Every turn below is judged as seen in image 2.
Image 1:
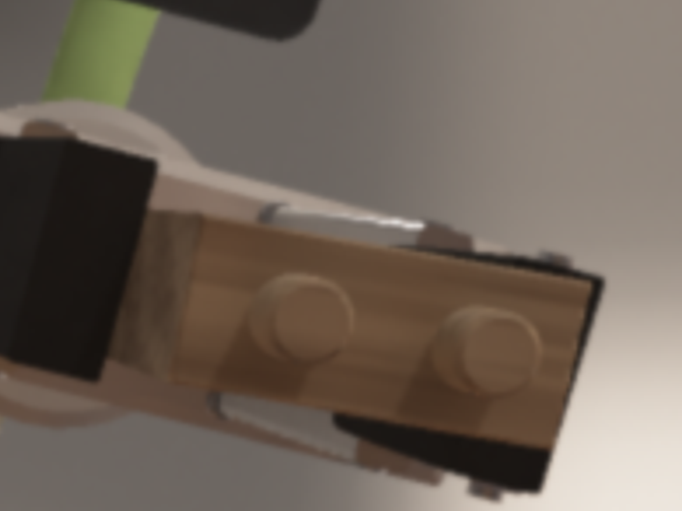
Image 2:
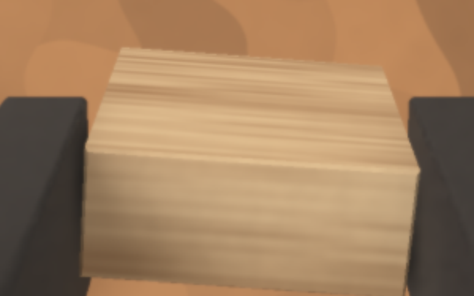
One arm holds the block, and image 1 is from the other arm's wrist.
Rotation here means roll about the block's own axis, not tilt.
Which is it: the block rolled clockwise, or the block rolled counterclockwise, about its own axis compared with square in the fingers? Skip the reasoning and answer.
Clockwise
